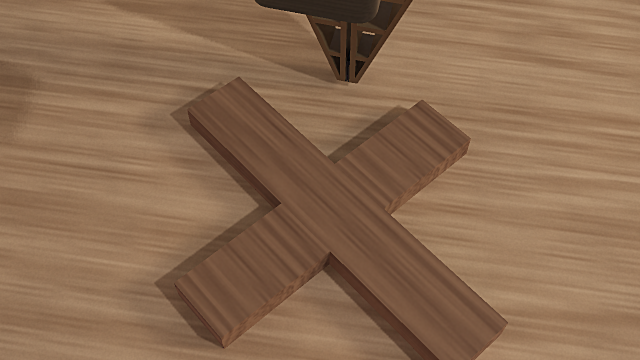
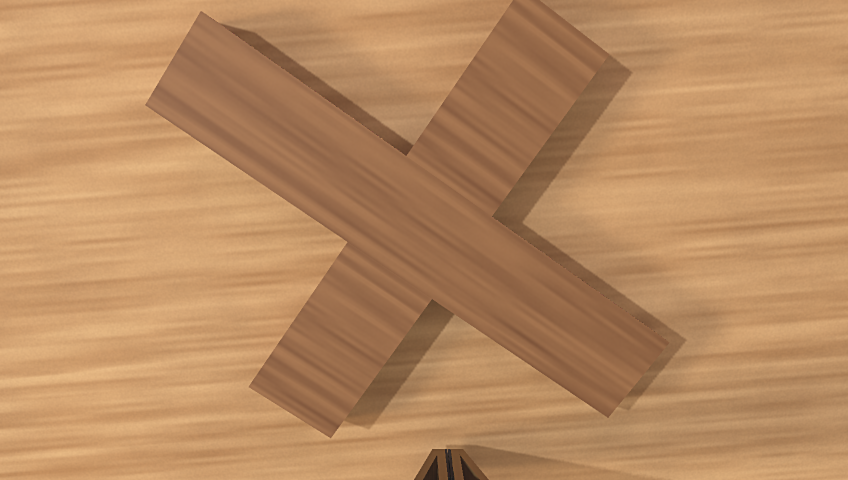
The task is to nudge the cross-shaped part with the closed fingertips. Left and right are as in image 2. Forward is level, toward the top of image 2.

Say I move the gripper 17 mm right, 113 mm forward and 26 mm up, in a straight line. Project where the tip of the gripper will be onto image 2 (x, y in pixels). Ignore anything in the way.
(529, 87)

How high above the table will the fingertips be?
31 mm

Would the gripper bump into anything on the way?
No

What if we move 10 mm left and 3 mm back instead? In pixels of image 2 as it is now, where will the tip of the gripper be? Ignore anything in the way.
(417, 472)
